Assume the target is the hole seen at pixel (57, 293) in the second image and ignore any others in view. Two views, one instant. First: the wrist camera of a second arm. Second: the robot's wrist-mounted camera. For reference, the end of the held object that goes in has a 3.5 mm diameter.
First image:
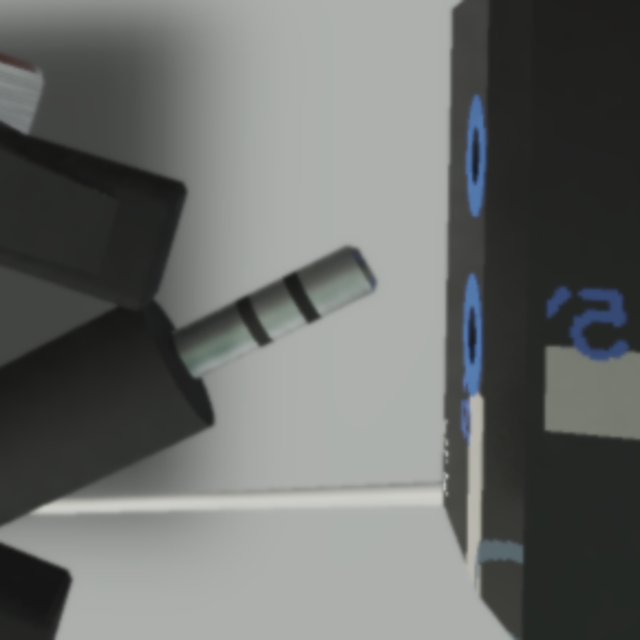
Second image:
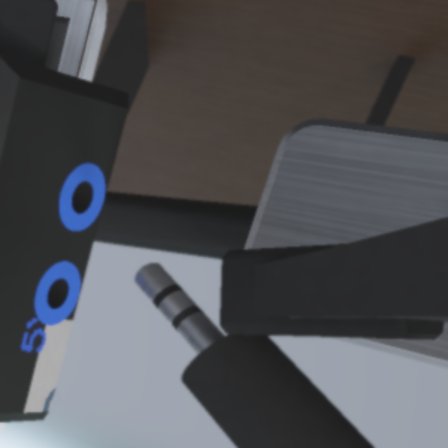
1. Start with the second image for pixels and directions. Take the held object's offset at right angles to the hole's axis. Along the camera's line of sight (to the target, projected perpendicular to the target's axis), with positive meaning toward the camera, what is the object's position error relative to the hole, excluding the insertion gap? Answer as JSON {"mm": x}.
{"mm": -5}
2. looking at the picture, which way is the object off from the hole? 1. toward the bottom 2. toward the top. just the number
2
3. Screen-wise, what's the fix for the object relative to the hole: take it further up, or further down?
Take it further down on the screen.
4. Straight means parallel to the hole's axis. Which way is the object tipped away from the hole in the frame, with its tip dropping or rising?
rising
